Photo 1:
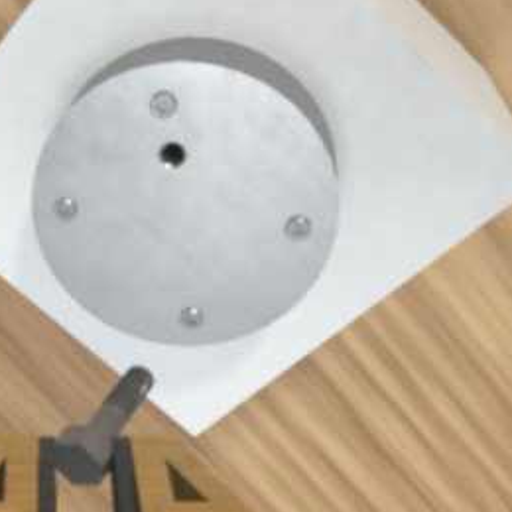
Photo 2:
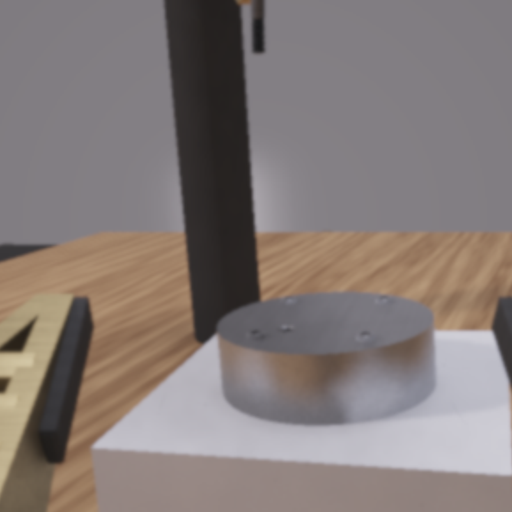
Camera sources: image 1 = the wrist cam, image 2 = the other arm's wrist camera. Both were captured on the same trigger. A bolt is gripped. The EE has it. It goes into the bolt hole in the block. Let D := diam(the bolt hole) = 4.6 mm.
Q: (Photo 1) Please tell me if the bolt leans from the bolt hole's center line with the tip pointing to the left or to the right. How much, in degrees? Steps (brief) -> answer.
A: Tip at [140, 377]
10 mm back along its center line: [109, 419]
If it were straight, that would be at [128, 424]
The difference has a component of 18.9 px to the left
At about 8.41 px/mm, that's 18.9 / 8.41 = 2.2 mm
Its rear end leans asin(2.2 / 10) = 13° that way, so its tip points to the right
Answer: 13° right
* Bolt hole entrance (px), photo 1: [172, 155]
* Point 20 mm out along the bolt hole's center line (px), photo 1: [159, 194]
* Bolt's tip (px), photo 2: [258, 52]
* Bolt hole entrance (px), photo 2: [285, 328]
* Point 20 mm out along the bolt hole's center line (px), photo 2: [280, 260]
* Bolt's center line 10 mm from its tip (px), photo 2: [258, 15]
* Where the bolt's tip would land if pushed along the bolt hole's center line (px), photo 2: [279, 324]
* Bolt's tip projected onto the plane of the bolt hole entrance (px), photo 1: [199, 158]
